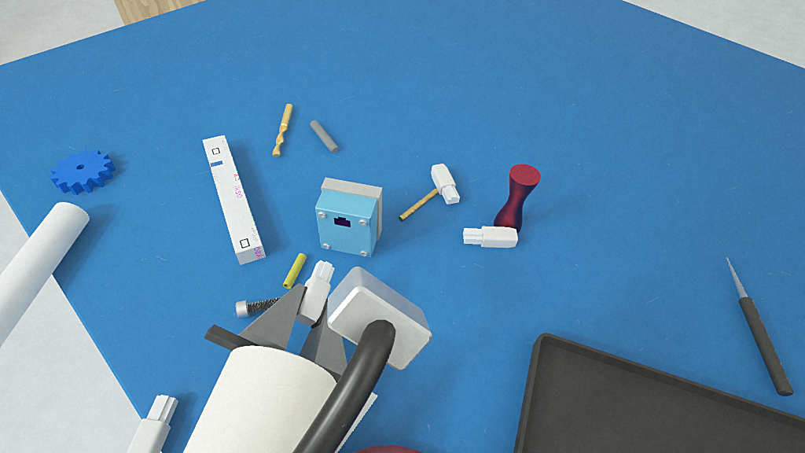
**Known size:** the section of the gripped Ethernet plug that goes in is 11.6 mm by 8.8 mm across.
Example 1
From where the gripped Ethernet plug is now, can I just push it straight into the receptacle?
No. Turn the gripped Ethernet plug 34 degrees counterclockwise, as seen from its back end. Then guide it straight in.
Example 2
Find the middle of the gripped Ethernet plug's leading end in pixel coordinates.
x=325, y=265
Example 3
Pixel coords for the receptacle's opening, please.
x=342, y=222
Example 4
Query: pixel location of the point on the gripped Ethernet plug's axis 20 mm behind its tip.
x=316, y=289
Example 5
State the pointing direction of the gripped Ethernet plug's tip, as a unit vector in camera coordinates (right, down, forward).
[0.21, -0.75, 0.63]
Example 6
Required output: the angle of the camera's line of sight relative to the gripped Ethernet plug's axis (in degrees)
58
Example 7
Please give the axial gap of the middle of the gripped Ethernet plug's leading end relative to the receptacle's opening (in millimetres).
40.8
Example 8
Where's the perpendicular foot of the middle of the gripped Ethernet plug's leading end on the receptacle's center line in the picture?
x=325, y=265
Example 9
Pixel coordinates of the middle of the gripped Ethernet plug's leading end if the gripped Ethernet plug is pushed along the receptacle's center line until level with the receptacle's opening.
x=342, y=222
